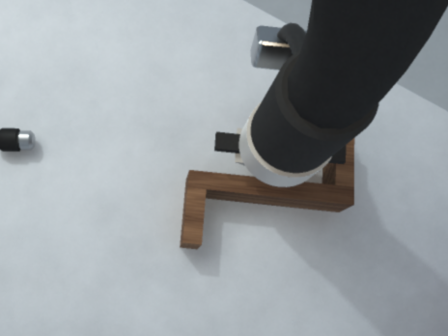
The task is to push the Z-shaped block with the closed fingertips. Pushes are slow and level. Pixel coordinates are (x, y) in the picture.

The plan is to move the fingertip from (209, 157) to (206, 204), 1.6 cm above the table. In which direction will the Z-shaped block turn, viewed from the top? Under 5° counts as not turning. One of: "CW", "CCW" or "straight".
CCW
